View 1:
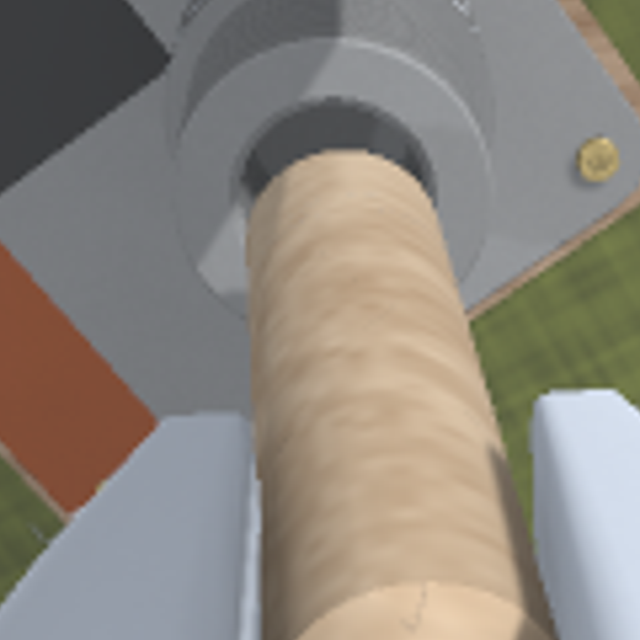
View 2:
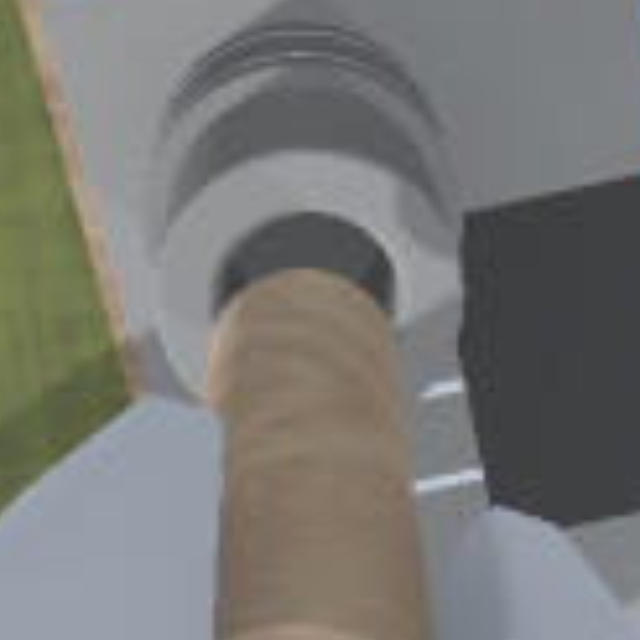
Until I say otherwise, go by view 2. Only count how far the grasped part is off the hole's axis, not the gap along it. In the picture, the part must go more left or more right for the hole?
More right
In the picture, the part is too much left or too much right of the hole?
Too much left
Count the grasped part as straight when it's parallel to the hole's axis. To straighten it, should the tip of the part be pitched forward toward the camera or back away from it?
The tip should be pitched forward toward the camera.
